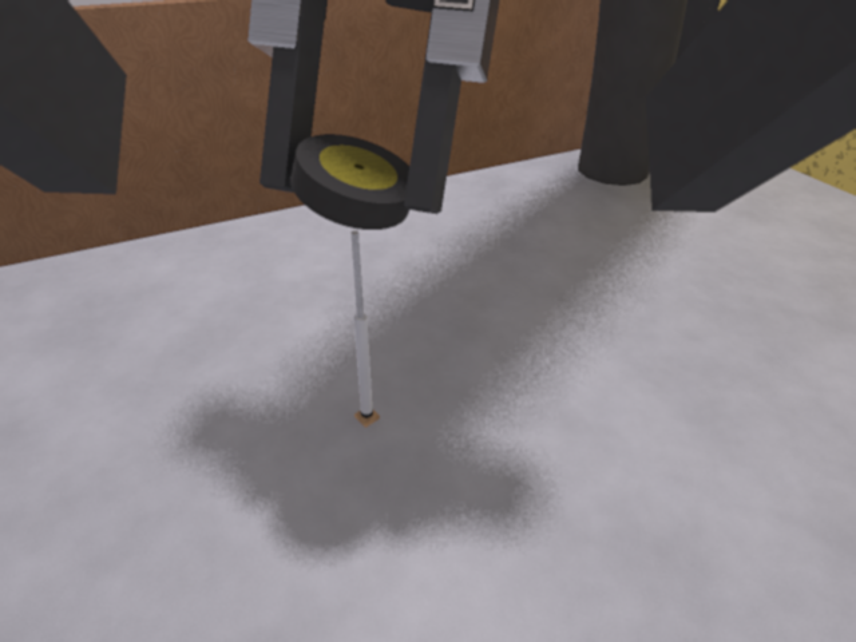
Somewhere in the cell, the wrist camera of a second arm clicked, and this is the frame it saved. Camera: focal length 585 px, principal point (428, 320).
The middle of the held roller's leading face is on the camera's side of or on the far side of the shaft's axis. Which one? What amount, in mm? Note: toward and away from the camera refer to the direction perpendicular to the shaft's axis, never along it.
Camera's side, 0.7 mm
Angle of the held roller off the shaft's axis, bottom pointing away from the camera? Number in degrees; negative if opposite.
5.9
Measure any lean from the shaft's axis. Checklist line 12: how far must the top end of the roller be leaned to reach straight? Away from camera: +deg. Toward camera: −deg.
5.9°
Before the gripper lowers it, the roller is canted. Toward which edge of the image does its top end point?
Right
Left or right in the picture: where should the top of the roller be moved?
Left
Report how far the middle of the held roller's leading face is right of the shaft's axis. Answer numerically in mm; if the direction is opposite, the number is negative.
-0.4
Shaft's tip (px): (354, 232)
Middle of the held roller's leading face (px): (351, 194)
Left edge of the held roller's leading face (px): (290, 181)
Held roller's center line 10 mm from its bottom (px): (356, 176)
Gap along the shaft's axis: 20.4 mm
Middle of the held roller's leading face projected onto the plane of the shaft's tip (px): (353, 233)
